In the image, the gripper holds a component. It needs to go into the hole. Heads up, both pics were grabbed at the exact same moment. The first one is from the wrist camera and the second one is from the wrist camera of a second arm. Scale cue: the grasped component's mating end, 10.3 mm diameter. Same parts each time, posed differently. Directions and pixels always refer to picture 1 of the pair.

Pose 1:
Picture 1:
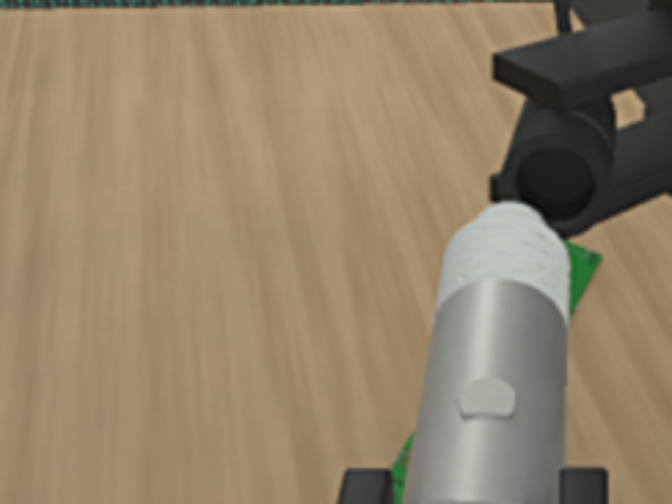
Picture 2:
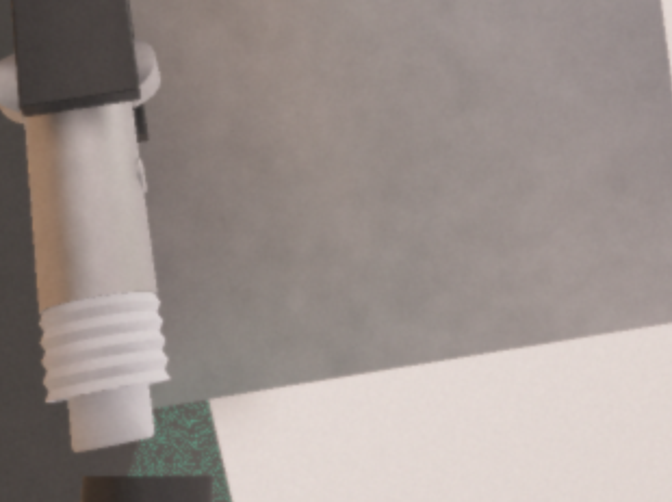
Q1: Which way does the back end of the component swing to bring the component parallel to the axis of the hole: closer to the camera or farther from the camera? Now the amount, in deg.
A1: Closer, 9°
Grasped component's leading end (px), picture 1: (509, 233)

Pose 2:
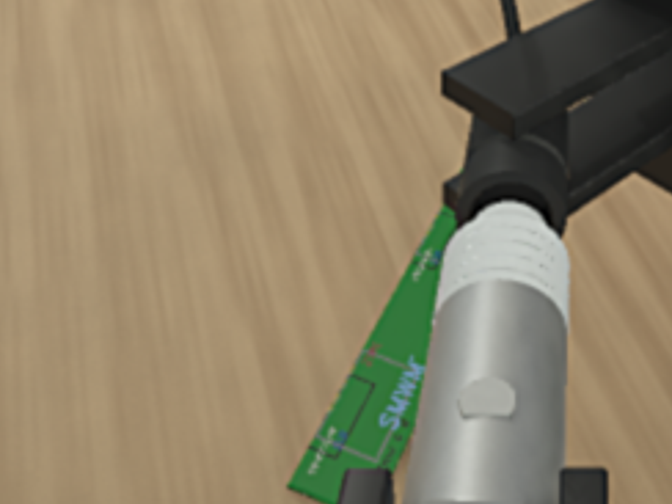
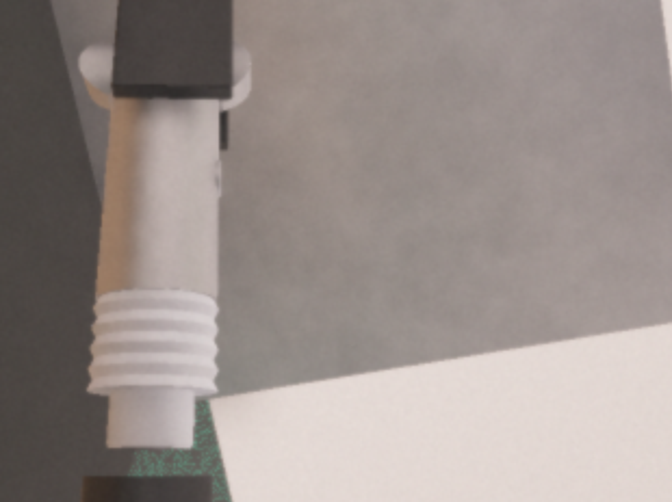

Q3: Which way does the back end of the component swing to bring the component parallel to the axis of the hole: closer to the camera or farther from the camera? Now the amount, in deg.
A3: 0°
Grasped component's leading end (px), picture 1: (509, 233)
